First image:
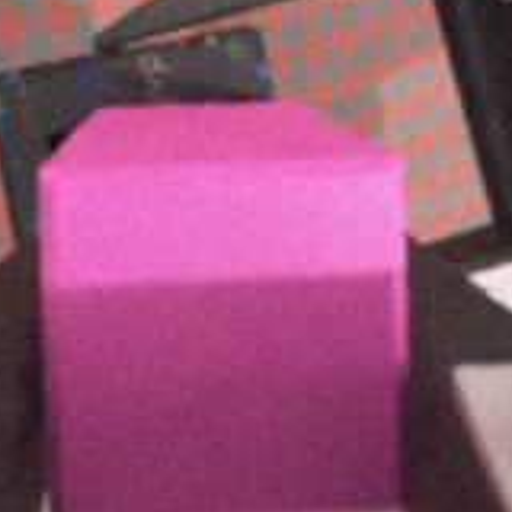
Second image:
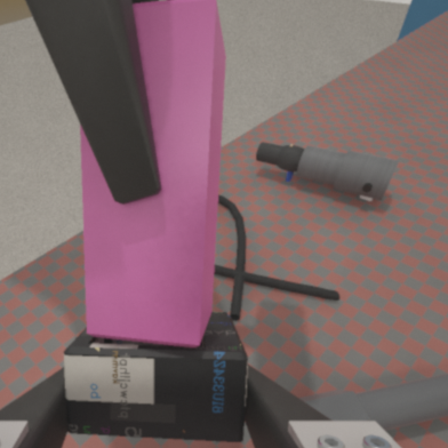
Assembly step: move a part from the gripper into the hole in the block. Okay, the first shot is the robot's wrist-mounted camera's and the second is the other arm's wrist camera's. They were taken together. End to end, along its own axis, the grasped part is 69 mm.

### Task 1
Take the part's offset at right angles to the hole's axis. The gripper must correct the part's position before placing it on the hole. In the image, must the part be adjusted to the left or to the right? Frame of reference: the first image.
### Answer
To the left

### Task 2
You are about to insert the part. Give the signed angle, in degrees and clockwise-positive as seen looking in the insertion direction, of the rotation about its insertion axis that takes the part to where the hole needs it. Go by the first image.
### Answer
-9°

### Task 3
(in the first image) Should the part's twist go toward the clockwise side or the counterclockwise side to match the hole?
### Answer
counterclockwise

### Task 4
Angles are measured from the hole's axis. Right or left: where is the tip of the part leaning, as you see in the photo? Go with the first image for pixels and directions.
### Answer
left

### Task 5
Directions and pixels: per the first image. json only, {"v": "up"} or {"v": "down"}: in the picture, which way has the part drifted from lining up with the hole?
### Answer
{"v": "up"}

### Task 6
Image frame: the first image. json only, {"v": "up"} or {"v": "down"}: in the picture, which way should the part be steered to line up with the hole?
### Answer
{"v": "down"}

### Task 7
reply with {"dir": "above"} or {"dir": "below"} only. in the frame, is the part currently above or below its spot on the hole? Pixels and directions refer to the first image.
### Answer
{"dir": "above"}
